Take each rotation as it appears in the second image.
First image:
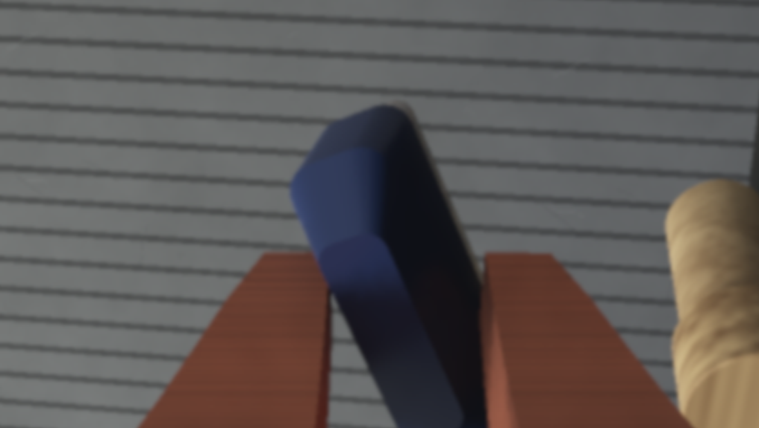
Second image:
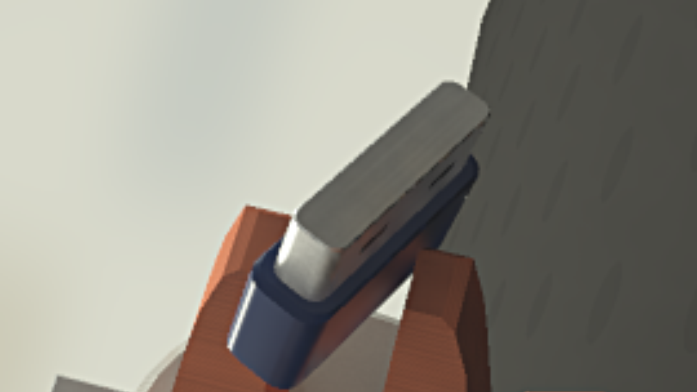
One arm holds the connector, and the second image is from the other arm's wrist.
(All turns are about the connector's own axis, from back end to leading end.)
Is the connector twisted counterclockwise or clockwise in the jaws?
Clockwise
